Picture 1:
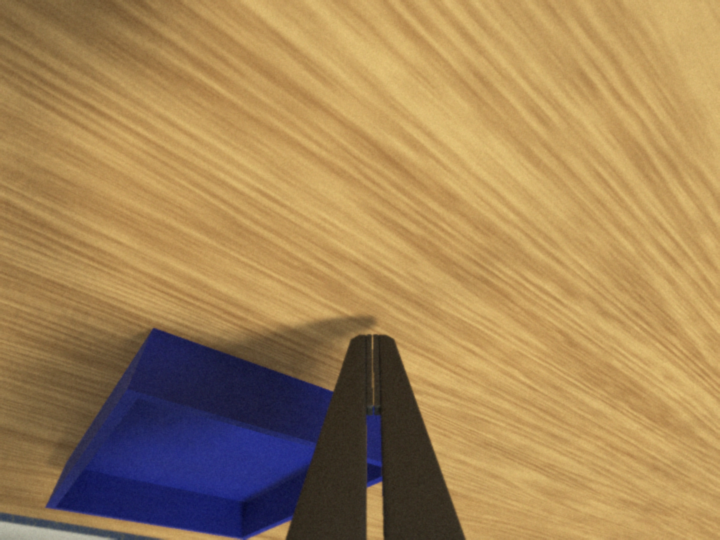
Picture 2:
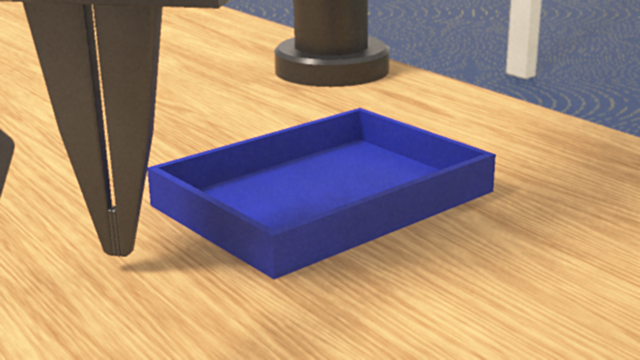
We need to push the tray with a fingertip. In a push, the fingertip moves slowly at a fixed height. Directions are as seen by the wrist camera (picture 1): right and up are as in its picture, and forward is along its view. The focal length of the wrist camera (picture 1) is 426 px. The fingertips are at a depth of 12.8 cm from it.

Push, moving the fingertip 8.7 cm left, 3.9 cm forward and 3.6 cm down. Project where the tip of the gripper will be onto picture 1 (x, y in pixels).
(145, 415)

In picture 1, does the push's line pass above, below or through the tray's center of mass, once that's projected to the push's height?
Above it

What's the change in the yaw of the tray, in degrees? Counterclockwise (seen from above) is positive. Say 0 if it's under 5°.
26

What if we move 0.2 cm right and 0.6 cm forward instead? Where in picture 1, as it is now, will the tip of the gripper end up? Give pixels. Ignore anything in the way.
(379, 335)

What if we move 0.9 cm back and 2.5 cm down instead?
(373, 434)

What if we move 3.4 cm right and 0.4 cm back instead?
(492, 341)
